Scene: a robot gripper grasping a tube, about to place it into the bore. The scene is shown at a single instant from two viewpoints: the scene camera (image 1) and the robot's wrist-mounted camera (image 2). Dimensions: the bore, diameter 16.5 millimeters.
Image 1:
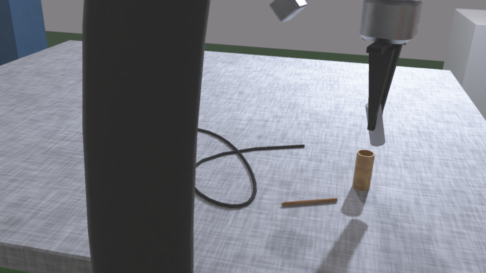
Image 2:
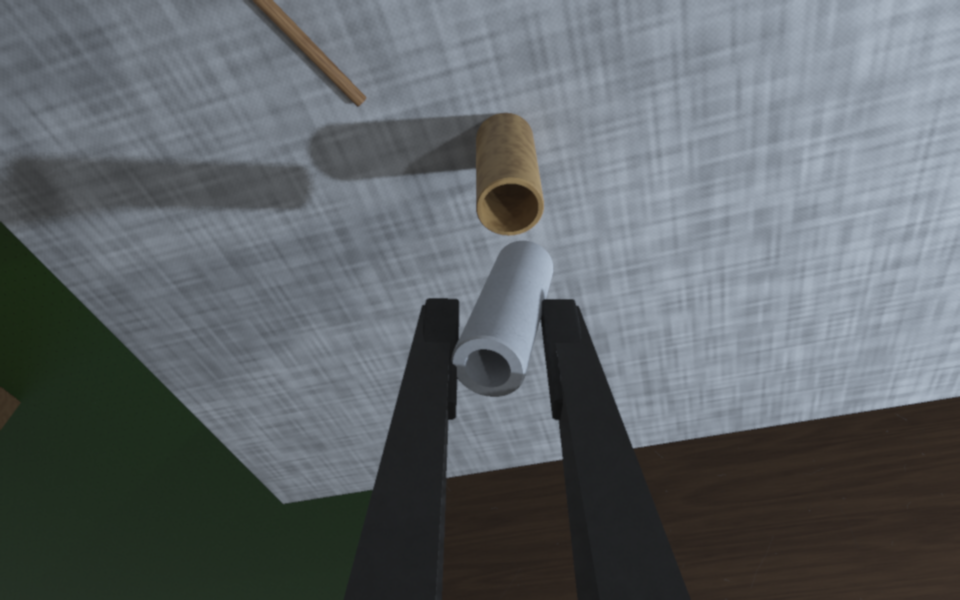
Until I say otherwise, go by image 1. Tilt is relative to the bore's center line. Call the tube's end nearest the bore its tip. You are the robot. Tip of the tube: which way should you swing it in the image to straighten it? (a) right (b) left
b
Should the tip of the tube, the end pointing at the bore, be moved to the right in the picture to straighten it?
No
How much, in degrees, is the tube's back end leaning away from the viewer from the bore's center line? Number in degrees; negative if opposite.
-12
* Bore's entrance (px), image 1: [366, 153]
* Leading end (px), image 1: [377, 142]
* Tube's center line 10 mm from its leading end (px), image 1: [376, 134]
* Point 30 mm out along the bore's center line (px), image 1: [369, 128]
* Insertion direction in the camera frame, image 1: [-0.03, 0.92, 0.40]
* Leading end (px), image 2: [524, 266]
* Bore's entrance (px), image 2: [510, 208]
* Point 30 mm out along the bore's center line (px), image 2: [515, 274]
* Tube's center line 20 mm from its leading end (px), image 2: [511, 302]
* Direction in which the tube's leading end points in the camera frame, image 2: [0.23, -0.50, 0.83]
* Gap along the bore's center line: 14.2 mm
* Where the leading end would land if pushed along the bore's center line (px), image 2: [521, 237]
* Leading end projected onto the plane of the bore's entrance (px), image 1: [375, 153]
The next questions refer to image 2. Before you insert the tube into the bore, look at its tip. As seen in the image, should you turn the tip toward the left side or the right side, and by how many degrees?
The left side, 12 degrees
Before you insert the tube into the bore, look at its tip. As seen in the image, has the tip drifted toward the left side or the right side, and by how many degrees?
The right side, 12 degrees
